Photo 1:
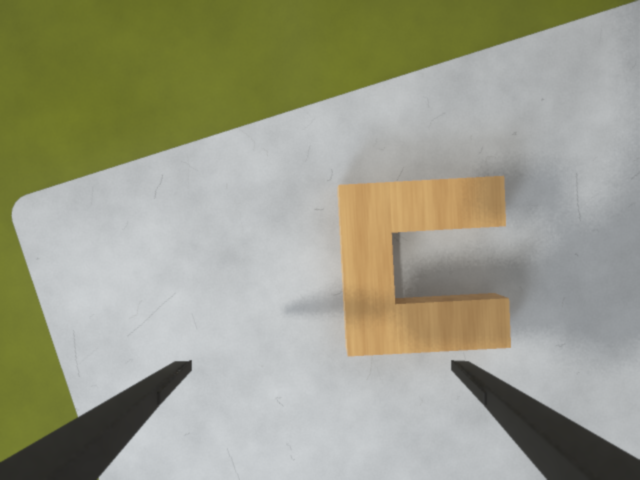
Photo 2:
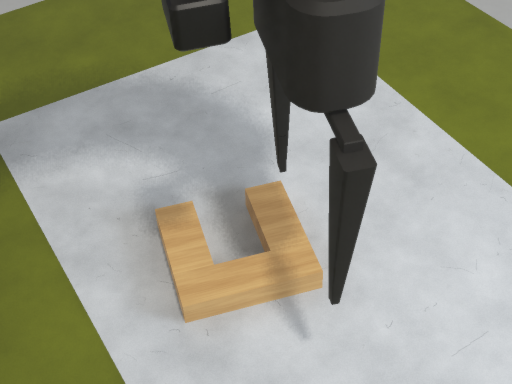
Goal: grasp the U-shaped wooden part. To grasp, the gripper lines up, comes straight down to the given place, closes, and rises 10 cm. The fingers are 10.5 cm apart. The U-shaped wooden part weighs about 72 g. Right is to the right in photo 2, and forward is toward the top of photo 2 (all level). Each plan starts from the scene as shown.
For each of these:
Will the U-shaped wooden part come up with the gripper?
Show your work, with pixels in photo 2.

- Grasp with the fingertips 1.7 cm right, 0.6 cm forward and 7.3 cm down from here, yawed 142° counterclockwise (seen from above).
Open fingertips: (297, 355) and (353, 241)
Their height above the table: 0.9 cm
Way in: clear.
Between the pads: nothing. They close 0.6 cm to the side of it.
Answer: No

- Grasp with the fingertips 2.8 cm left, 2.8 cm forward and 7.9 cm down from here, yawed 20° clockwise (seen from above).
Open fingertips: (253, 337) and (269, 221)
Their height above the table: 0.3 cm
Way in: a finger hits the U-shaped wooden part at (266, 206).
Answer: No

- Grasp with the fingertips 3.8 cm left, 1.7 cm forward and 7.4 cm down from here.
Open fingertips: (230, 230) and (266, 346)
Their height above the table: 0.8 cm
Way in: clear.
The fingers overlap it by 1.0 cm from their tips.
Width at the pads: 2.8 cm
Once gripped, the pads press on it head-on.
Weight: about 72 g
Center of mass: (238, 253), 2.8 cm horizontally from the middle of where it's gripped
The pads can hold that.
Answer: Yes
